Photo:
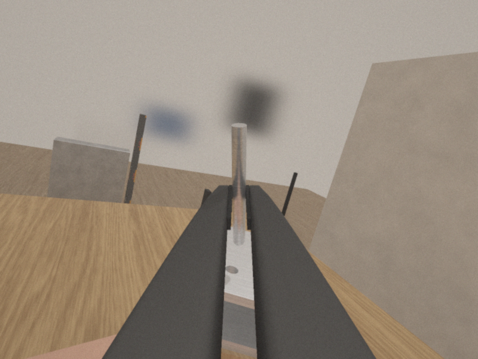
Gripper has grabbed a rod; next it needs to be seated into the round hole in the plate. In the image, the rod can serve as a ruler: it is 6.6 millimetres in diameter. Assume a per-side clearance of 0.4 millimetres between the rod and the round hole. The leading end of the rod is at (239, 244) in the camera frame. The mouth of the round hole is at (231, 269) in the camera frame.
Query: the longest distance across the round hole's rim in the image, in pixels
14 px
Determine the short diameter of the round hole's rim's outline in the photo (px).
7 px
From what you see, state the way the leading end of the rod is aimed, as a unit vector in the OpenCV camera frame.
[0.00, 0.89, 0.46]
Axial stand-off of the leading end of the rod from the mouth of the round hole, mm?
15 mm
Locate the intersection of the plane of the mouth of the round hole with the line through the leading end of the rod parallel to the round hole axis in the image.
(232, 268)
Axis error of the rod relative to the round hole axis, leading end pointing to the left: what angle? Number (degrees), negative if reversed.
-12.0
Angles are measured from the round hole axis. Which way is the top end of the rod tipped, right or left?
It's tipped left.
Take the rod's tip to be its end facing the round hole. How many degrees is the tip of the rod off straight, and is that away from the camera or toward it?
17.9°, away from the camera
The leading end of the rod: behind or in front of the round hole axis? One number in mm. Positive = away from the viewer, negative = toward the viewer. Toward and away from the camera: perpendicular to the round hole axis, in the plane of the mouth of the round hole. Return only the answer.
1
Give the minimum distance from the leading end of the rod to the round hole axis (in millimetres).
1 mm
